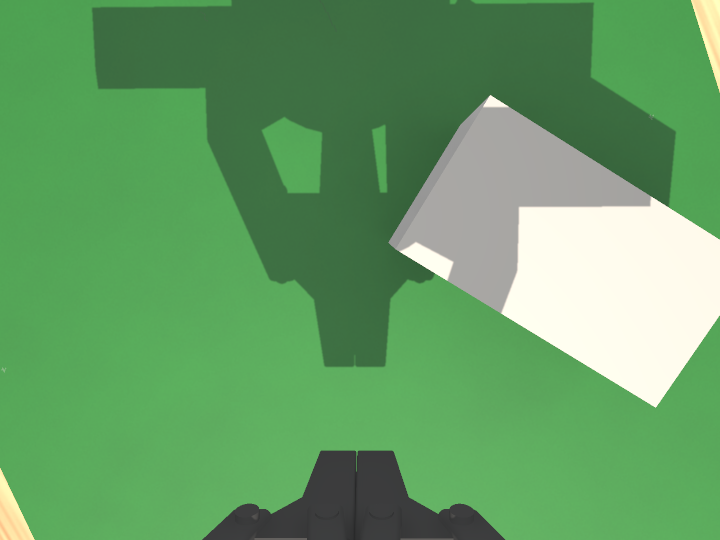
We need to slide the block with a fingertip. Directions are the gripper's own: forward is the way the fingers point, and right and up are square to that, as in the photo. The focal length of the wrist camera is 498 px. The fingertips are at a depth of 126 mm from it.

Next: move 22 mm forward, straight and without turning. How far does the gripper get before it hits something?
All the way

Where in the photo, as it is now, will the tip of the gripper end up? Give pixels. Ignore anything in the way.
(358, 445)

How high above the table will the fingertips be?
9 mm
